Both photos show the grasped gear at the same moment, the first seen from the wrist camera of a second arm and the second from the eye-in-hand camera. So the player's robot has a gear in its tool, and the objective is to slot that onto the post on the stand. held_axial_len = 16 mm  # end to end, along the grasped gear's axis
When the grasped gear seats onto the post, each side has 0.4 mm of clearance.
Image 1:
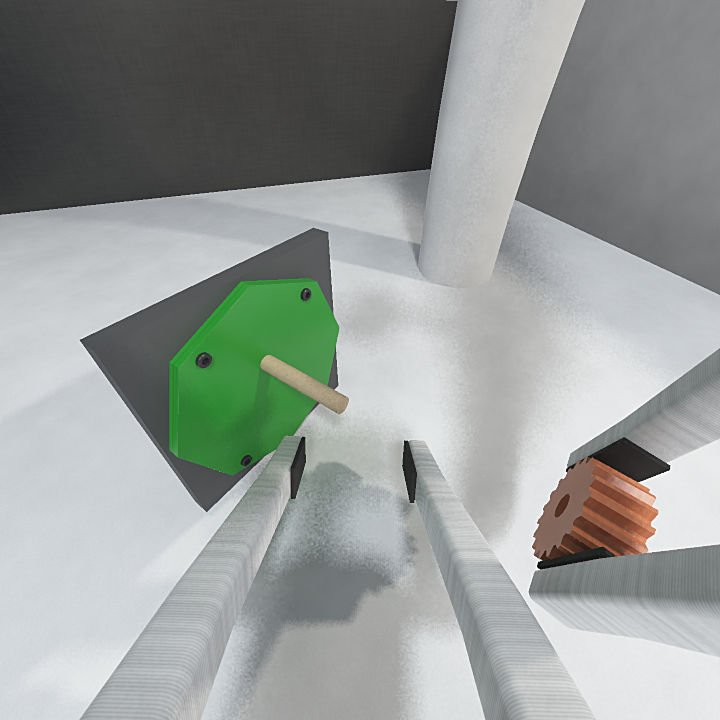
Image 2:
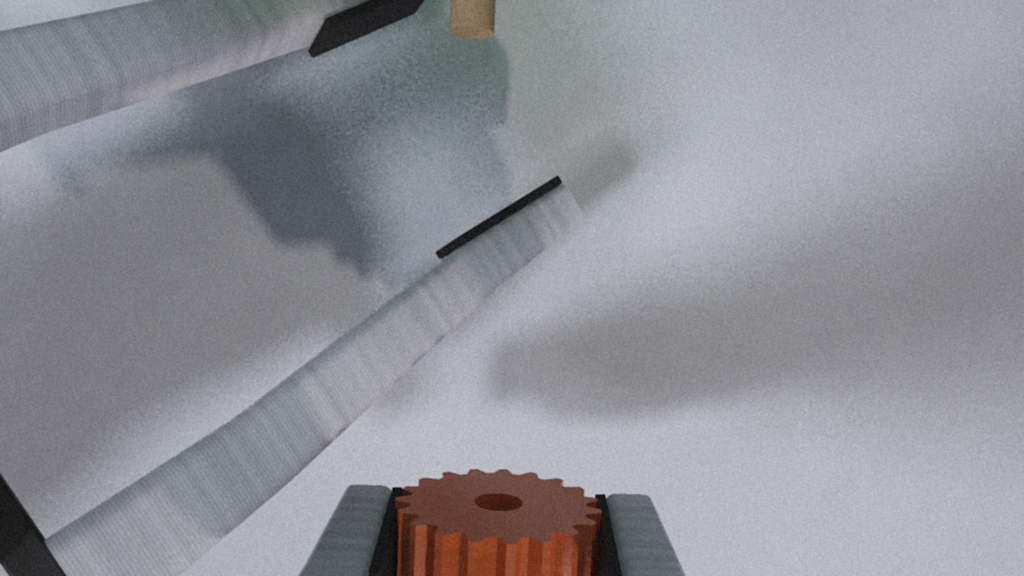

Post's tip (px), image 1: x=343, y=405
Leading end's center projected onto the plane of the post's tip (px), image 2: x=517, y=35
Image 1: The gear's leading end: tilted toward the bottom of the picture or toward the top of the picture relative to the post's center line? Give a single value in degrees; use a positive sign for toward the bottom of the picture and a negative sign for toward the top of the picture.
-4
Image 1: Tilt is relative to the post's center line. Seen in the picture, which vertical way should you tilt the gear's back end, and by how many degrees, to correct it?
Up, 4°
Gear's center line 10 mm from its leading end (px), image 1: x=595, y=526
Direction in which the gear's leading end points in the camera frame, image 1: [-0.81, -0.47, 0.36]
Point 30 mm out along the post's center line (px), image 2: x=465, y=207
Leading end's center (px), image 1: x=562, y=505
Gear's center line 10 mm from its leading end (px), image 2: x=495, y=557
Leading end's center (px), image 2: x=498, y=501
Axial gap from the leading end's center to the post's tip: 81 mm
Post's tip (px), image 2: x=471, y=32
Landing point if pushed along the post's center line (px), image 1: x=354, y=394
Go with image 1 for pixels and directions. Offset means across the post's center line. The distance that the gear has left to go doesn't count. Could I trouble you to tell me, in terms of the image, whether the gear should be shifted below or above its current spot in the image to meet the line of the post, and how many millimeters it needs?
Below, 6 mm
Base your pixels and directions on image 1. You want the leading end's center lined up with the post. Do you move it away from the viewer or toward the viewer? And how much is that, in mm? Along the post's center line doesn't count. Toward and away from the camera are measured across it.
5 mm toward
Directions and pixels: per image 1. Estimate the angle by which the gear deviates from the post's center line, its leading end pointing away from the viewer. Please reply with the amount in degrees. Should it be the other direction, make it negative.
-5
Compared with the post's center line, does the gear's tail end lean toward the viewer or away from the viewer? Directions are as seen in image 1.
Away
